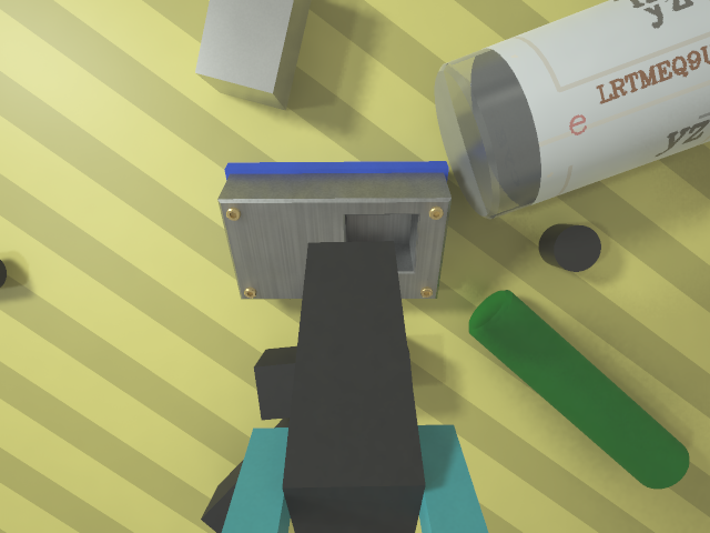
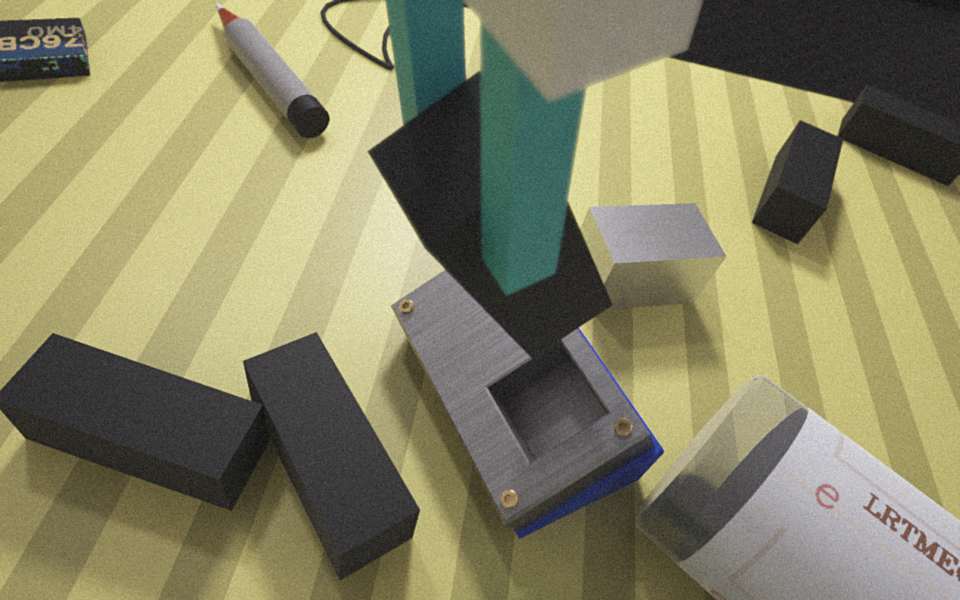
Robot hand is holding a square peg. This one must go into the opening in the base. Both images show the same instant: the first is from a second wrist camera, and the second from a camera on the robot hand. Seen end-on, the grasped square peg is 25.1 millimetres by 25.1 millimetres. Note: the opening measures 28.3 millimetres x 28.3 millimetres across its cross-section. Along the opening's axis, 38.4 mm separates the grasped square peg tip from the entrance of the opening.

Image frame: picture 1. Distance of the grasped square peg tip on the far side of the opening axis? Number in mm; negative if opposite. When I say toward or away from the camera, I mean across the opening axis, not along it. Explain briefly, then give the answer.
Picture 1: leading end at (351, 273), opening at (380, 245)
Picture 2: leading end at (547, 296), opening at (544, 399)
Let g be the gap along the axis, d the offset away from picture 1's camera, and s the offset to the right in picture 1
s ≈ -10.5 mm
In picture 1 it looks 8.1 mm out along the axis: 0.59 g + 0.81 d + 0.04 s = 8.1
In picture 2 it looks 18.7 mm across the axis (right is positive): -0.99 d - 0.12 s = 18.7
Solving: g = 38.6 mm, d = -17.6 mm
So: -17.6

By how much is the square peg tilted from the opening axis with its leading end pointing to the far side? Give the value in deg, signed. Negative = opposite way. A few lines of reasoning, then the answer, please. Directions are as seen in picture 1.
Leading end at (351, 273)
50 mm back along its center line: (353, 422)
If it were straight, that would be at (348, 416)
The difference has a component of 5.6 px to the far side
At about 2.52 px/mm, that's 5.6 / 2.52 = 2.2 mm
Its back end leans asin(2.2 / 50) = 3° that way, so its leading end points to the near side
So: -3

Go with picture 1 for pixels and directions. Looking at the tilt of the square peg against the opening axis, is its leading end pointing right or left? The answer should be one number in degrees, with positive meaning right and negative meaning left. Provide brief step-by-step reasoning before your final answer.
Leading end at (351, 273)
50 mm back along its center line: (353, 422)
If it were straight, that would be at (348, 416)
The difference has a component of 4.6 px right
At about 4.45 px/mm, that's 4.6 / 4.45 = 1.0 mm
Its back end leans asin(1.0 / 50) = 1° that way, so its leading end points left
So: -1
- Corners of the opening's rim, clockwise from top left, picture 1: (344, 215), (418, 215), (413, 272), (346, 272)
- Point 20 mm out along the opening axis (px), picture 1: (382, 277)
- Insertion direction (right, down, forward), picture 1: [0.01, -0.63, 0.78]
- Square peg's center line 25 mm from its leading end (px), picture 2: (522, 258)
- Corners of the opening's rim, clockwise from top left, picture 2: (486, 387), (559, 340), (607, 412), (529, 462)
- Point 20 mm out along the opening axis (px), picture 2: (529, 382)
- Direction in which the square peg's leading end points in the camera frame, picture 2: [0.33, 0.34, 0.88]
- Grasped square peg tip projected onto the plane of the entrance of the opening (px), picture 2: (572, 342)
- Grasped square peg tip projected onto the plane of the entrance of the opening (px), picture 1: (353, 208)
